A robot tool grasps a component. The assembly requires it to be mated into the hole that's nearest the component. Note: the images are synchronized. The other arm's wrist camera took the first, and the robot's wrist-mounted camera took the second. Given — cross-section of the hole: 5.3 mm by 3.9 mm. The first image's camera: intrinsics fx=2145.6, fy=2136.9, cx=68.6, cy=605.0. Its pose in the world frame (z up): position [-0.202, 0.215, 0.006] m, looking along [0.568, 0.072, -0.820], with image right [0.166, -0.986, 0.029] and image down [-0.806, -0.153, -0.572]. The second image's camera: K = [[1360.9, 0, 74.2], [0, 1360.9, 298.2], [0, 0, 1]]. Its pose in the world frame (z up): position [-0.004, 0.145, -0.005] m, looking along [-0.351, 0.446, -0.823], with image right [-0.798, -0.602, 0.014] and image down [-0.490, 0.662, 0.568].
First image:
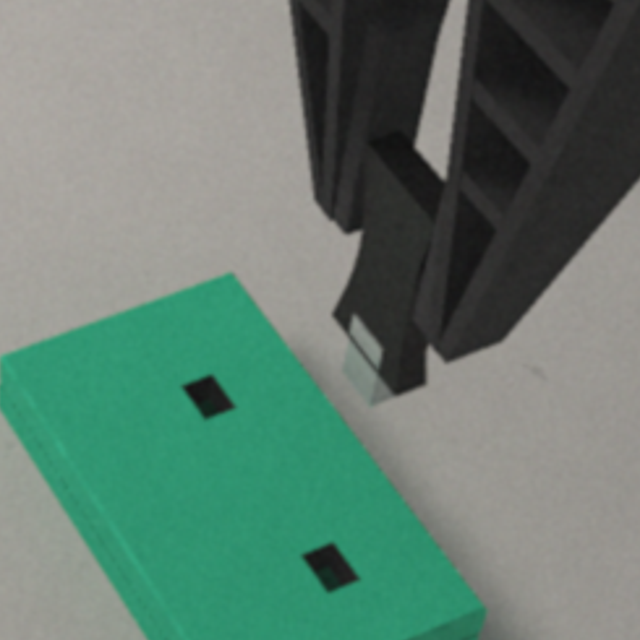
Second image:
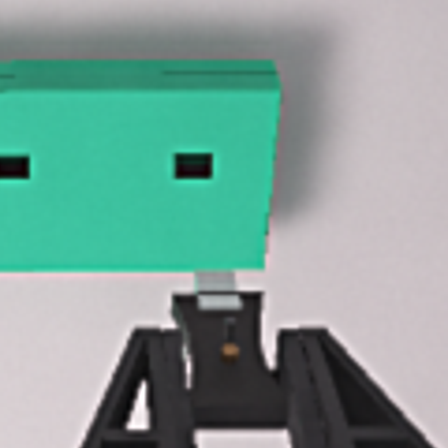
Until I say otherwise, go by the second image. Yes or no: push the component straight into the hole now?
Yes. It's lined up and straight, so guide it straight in.

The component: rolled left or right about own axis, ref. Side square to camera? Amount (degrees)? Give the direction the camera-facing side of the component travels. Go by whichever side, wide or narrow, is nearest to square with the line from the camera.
Unclear from this view: somewhere between 0° and 30° right. I'd look again from closer, or from another side.

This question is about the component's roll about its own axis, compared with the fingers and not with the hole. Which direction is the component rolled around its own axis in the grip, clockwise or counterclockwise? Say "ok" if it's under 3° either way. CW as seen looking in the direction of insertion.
ok
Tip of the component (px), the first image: (370, 384)
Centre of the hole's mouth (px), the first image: (330, 567)
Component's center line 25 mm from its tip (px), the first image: (416, 179)
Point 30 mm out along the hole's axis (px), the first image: (374, 369)
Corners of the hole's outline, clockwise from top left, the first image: (300, 555), (333, 541), (361, 579), (327, 593)
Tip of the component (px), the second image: (213, 281)
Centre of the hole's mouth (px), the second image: (193, 166)
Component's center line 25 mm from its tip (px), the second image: (236, 415)
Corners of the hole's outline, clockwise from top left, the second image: (174, 153), (213, 153), (211, 178), (172, 179)
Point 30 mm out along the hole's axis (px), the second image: (214, 290)
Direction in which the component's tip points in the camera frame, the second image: [-0.01, -0.57, 0.82]
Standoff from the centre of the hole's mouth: 2.80 cm
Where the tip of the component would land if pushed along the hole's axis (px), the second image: (193, 166)
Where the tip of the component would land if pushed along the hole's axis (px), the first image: (330, 567)
